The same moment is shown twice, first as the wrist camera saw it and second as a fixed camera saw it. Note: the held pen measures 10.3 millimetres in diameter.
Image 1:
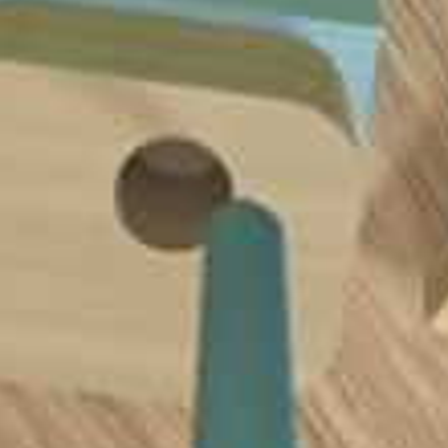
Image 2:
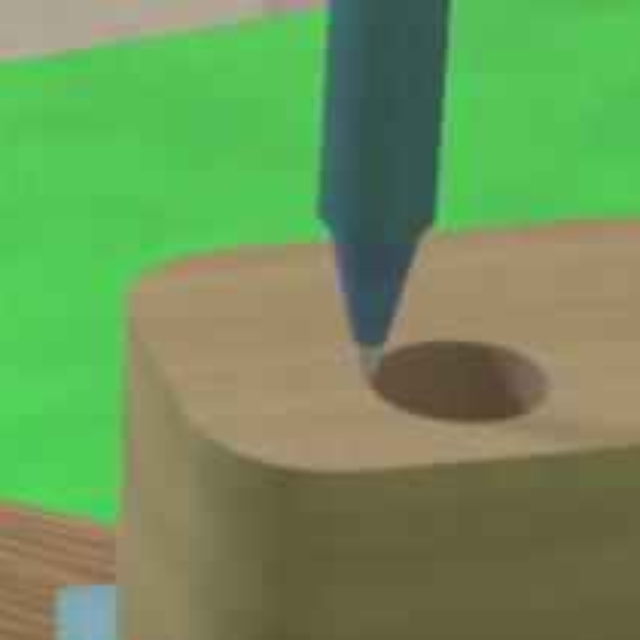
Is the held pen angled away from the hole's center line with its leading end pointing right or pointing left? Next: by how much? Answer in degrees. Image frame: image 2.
0.0 deg
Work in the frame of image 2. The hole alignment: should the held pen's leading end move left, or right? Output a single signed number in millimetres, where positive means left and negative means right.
-8.2
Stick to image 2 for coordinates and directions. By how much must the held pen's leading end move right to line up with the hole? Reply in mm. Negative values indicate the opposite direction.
+8.2
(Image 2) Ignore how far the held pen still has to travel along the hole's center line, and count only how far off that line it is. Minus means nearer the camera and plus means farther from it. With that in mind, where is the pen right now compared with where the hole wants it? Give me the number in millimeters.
-4.8 mm
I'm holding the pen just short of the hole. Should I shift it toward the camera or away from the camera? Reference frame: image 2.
I should shift it away from the camera.
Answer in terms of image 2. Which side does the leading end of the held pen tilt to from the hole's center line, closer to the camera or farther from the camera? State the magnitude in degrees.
0.0 deg
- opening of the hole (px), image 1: [173, 196]
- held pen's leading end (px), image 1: [244, 197]
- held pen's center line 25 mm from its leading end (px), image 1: [244, 268]
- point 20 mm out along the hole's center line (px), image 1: [167, 250]
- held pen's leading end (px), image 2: [366, 379]
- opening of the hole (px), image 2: [459, 381]
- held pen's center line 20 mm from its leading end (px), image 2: [379, 167]
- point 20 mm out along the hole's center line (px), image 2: [474, 171]
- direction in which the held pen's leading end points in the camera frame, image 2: [-0.05, 0.82, 0.57]
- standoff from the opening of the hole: 1.9 mm
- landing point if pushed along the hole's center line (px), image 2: [365, 399]
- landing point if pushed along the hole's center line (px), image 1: [244, 192]
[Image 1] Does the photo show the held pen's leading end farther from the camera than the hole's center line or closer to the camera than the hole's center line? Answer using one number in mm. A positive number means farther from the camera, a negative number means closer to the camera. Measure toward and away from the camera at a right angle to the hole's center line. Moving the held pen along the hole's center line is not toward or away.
-1.1
